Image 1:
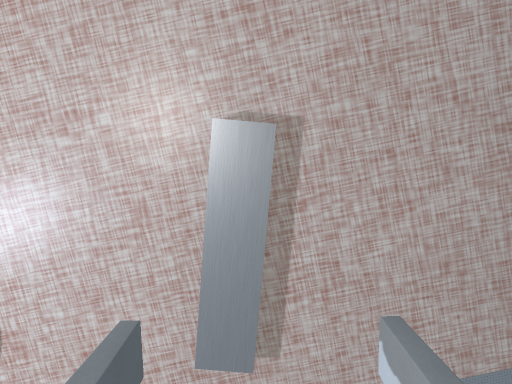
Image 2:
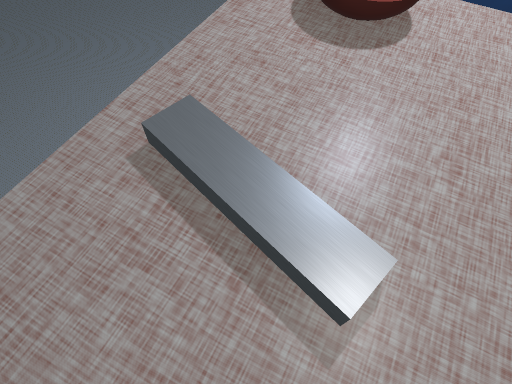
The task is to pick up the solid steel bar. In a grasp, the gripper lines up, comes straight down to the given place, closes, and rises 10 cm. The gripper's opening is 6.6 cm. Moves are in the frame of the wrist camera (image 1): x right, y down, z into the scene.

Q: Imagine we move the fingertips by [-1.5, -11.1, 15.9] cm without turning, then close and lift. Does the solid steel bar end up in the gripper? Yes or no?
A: No

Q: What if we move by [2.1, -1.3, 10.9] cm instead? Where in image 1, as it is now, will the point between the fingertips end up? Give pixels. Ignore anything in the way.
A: [293, 244]
